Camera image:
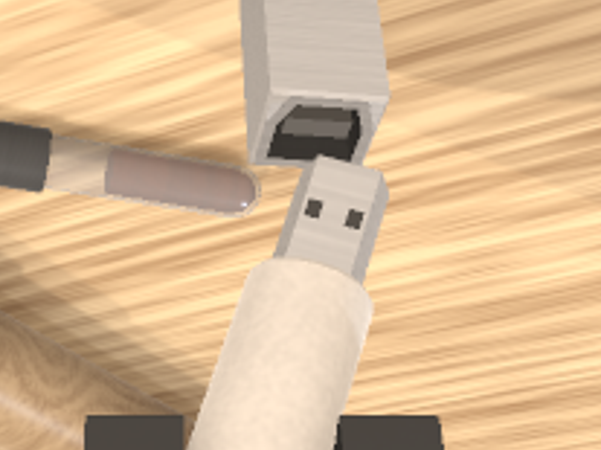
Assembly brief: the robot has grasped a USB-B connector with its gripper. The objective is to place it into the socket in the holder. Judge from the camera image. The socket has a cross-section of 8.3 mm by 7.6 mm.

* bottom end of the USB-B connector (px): (344, 185)
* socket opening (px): (317, 134)
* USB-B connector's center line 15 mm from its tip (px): (299, 326)
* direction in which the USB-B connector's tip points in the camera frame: [0.33, -0.86, 0.39]
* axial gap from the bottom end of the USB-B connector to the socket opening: 9.2 mm
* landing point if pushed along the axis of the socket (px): (336, 108)
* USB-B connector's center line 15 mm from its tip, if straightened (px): (360, 327)
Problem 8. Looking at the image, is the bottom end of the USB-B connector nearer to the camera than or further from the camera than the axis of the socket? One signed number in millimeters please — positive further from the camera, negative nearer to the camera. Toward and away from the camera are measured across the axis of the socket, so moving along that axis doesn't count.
-3.2
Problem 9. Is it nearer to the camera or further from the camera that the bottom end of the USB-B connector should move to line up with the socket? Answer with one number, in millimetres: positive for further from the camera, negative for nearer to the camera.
3.2
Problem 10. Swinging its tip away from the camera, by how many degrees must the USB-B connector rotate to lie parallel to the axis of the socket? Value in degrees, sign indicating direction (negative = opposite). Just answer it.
1
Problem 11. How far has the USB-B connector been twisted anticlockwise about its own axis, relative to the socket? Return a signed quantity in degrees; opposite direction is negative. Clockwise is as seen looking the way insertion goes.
6
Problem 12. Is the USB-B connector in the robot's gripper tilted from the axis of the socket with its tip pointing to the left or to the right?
right
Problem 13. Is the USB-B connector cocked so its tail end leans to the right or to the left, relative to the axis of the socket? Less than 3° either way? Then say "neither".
left
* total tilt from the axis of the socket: 19°
